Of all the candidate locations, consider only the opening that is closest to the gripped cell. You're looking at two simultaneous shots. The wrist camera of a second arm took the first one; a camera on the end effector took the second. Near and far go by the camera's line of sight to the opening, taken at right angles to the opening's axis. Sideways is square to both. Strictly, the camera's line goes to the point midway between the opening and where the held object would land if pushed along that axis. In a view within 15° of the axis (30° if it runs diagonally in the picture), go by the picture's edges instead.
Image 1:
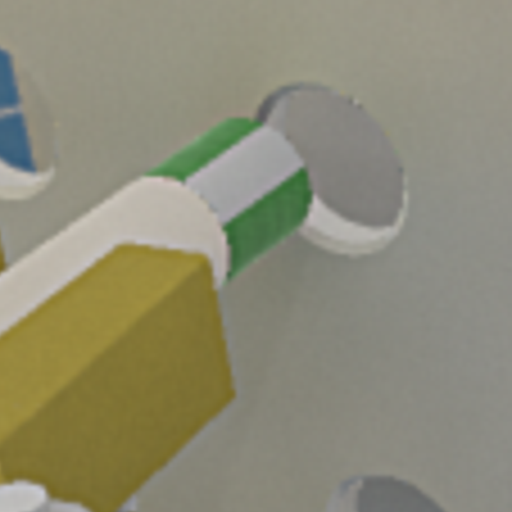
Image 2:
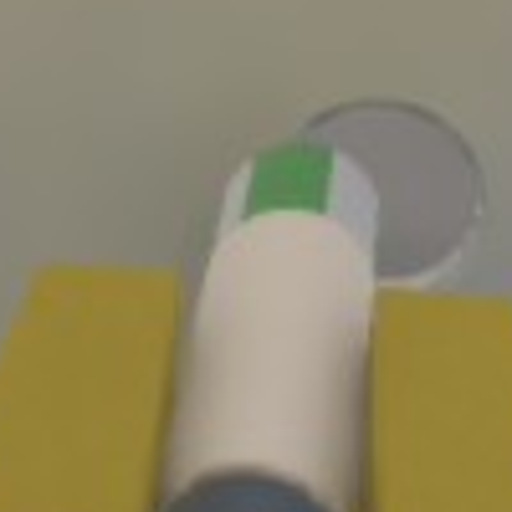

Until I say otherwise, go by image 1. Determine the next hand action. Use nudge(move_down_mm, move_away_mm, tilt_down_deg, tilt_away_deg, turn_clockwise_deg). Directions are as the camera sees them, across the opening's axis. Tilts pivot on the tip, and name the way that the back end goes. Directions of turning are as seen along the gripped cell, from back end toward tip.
nudge(2.7, -4.0, -1, 2, 0)
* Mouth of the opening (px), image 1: [328, 169]
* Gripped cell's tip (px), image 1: [258, 175]
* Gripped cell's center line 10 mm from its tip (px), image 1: [186, 228]
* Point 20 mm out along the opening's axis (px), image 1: [173, 275]
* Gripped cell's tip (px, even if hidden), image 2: [301, 217]
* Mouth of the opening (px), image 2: [377, 208]
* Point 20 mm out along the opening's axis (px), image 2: [352, 334]
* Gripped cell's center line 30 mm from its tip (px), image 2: [268, 426]
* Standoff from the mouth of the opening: 3 mm
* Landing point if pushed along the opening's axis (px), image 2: [305, 201]
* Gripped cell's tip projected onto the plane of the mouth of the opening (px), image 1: [279, 162]
